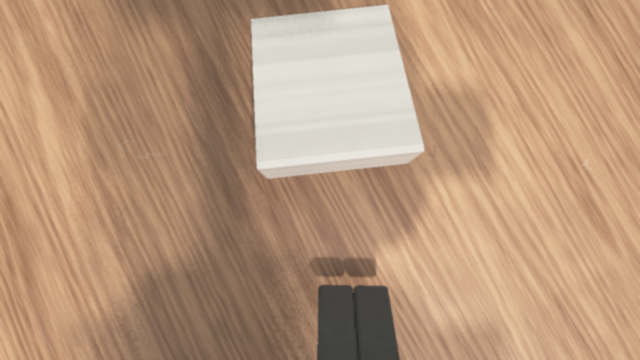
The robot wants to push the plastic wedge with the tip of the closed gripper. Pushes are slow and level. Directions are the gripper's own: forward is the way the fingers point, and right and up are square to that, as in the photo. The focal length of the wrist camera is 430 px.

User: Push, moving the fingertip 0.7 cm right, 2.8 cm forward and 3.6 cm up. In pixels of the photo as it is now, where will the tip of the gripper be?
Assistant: (374, 146)

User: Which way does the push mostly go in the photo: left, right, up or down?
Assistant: up

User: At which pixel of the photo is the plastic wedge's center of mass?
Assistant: (331, 105)

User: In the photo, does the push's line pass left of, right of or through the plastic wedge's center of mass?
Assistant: Right of it

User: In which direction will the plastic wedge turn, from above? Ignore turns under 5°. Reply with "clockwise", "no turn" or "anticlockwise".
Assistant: anticlockwise
